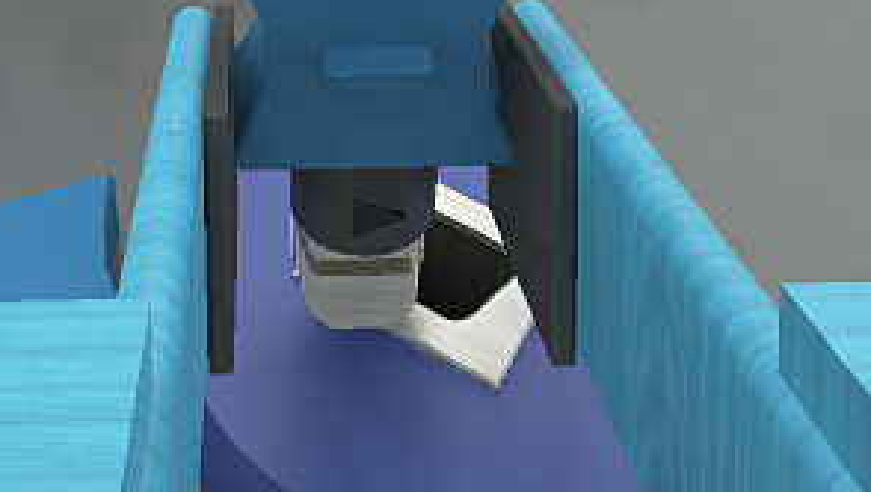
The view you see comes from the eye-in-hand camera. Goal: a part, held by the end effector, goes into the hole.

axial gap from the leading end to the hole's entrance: 1.6 mm
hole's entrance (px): (434, 259)
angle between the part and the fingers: 61°
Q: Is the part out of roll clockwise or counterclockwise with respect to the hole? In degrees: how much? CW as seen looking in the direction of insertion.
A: counterclockwise, 34°
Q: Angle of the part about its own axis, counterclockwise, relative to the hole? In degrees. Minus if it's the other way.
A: 34
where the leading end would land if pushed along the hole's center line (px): (357, 311)
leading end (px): (357, 303)
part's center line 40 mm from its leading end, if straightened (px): (369, 60)
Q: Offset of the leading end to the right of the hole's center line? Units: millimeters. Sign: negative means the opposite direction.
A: -8.5
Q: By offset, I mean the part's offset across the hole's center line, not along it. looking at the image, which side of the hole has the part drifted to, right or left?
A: left
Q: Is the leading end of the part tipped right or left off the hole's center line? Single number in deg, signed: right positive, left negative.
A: 0
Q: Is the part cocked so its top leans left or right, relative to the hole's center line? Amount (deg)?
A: 0°
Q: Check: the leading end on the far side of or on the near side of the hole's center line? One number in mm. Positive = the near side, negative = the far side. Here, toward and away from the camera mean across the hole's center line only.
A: 8.1
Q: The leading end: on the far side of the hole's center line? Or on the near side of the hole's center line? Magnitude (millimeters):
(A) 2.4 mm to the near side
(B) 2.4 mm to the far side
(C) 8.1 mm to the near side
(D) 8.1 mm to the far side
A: C
